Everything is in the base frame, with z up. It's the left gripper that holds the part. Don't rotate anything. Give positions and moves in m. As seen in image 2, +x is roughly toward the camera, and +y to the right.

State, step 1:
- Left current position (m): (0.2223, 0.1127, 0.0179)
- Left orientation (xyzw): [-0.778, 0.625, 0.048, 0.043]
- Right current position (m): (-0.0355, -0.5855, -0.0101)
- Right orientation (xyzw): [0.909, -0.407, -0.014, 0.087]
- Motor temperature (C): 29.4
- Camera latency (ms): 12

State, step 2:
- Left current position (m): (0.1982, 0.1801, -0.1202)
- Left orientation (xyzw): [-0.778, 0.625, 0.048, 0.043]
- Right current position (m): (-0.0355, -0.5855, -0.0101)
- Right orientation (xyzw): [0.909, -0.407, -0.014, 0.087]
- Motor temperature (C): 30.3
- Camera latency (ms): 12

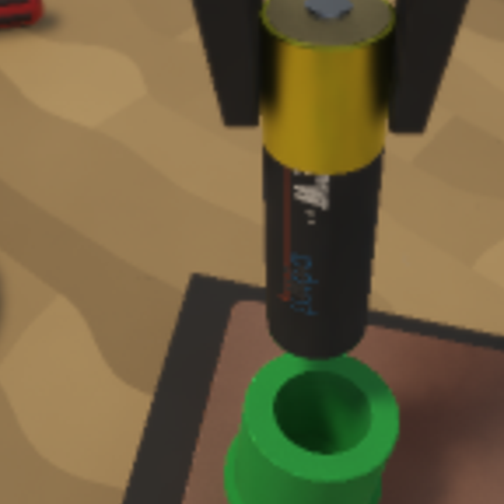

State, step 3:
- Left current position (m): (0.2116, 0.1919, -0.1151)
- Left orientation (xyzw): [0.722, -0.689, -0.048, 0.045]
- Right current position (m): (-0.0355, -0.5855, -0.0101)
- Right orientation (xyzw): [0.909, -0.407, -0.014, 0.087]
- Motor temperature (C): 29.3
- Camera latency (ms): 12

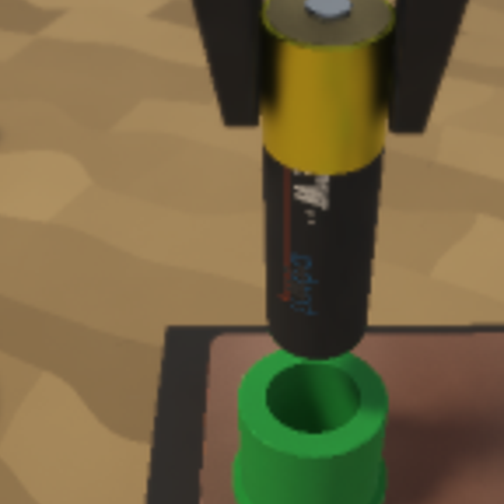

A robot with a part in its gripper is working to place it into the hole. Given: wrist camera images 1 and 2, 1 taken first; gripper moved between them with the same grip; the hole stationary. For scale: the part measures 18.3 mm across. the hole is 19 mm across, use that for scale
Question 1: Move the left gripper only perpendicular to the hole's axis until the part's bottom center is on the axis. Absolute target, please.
(0.2124, 0.1919, -0.1151)
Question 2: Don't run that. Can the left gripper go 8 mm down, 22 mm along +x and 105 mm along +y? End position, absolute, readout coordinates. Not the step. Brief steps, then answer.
Now at (0.2116, 0.1919, -0.1151)
Move by (0.0220, 0.1050, -0.0080)
x: 0.2116 + 0.0220 = 0.2336
y: 0.1919 + 0.1050 = 0.2969
z: -0.1151 - 0.0080 = -0.1231
So: (0.2336, 0.2969, -0.1231)
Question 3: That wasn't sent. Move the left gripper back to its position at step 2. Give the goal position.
(0.1982, 0.1801, -0.1202)
